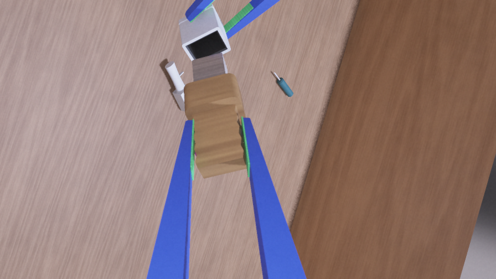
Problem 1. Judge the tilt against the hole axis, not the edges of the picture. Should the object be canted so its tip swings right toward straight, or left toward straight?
Left

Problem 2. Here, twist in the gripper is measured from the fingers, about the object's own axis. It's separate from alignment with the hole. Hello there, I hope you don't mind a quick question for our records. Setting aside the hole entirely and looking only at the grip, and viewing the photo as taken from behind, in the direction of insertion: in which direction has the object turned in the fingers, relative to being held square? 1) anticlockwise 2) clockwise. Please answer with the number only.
1

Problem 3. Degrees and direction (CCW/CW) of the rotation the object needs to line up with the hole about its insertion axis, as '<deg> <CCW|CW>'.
10.5 CCW

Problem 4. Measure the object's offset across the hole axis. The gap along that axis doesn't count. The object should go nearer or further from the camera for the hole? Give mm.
Further, 1.7 mm.

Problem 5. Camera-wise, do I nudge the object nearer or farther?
farther

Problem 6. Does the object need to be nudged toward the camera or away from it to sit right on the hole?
Away from it

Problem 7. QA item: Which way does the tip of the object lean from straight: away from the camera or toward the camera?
The tip leans 5.4° toward the camera.

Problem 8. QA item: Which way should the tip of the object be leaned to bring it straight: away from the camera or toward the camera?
The tip should be leaned 5.4° away from the camera.
